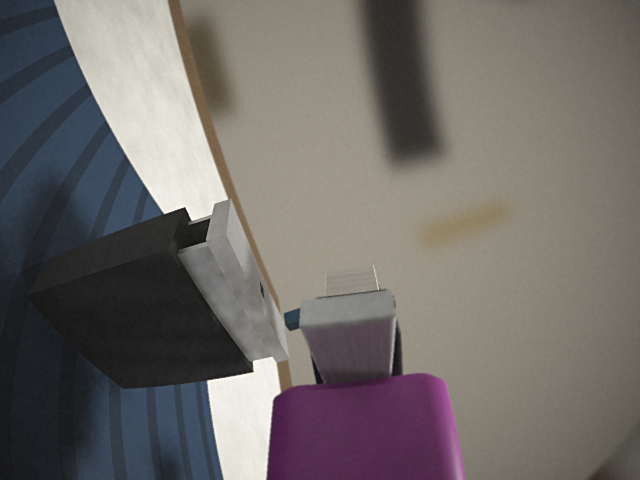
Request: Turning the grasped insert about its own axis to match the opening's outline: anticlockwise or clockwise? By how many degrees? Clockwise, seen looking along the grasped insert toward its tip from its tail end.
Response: Unclear from this view: probably between 10° clockwise and 21° anticlockwise. A closer look or another angle would help.
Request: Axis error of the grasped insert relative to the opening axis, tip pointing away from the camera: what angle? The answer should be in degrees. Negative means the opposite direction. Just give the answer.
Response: +4
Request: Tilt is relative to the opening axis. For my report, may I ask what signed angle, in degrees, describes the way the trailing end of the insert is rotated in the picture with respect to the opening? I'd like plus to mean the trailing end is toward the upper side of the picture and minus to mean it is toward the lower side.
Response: +3°
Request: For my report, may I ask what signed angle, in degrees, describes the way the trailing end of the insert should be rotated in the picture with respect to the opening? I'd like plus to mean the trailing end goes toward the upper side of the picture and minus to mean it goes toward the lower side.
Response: -3°
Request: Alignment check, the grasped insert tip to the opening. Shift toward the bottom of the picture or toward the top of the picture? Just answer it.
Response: up
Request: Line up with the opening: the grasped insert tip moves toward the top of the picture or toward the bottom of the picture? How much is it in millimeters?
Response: 17 mm up
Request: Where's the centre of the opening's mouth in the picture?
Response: (262, 290)
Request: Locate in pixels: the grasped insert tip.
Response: (286, 322)
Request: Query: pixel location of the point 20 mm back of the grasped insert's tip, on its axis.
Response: (327, 308)
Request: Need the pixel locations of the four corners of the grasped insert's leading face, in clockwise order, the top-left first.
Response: (283, 314), (286, 319), (288, 330), (285, 325)
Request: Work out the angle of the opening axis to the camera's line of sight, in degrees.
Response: 80
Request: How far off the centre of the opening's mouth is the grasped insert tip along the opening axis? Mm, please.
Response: 6 mm
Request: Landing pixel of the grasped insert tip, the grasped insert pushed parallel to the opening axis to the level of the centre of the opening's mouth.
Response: (273, 325)
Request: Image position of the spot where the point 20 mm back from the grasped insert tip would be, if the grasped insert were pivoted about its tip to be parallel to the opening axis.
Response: (327, 310)
